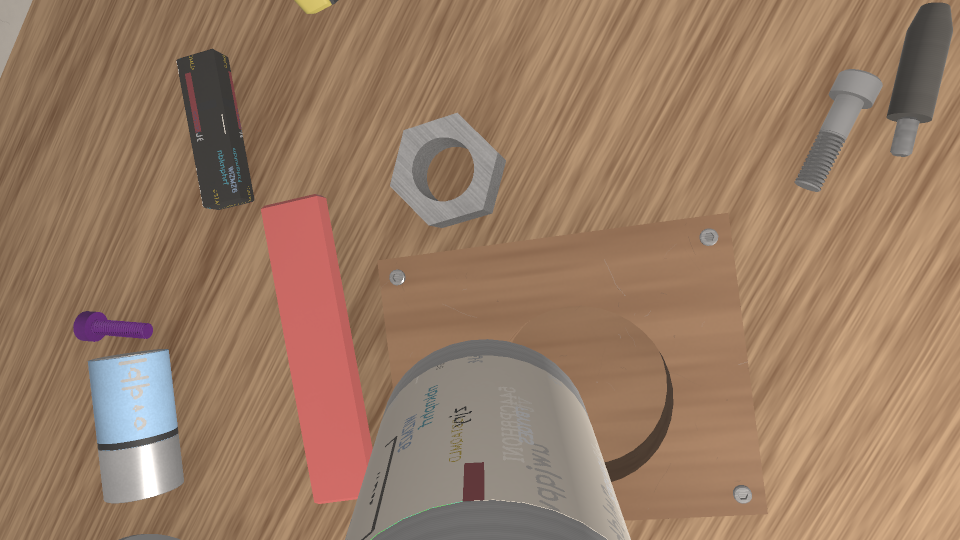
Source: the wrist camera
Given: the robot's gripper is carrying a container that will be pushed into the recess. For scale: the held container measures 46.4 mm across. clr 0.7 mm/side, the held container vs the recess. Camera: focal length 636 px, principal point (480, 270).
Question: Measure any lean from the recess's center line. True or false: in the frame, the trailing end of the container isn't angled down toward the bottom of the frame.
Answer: False

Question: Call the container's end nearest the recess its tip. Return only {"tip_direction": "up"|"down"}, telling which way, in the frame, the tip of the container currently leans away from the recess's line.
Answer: {"tip_direction": "up"}
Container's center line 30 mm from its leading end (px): (486, 514)

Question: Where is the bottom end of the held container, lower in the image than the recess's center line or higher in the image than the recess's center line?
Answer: Lower
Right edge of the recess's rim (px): (673, 399)
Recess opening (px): (579, 395)

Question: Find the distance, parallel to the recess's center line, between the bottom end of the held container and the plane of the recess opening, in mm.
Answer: Unclear from nearly end-on: about 18 to 36 mm. A look from the side would settle it.
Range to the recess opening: 17.4 cm

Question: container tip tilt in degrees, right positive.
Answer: -11

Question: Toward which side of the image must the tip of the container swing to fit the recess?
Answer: Right
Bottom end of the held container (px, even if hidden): (485, 431)
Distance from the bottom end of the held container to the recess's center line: 20.2 mm
